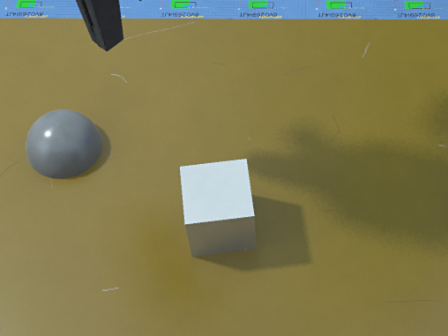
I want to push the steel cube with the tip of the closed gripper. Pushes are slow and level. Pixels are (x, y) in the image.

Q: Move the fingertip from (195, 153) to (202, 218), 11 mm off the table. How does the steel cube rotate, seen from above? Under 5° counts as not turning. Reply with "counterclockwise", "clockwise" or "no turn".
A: counterclockwise
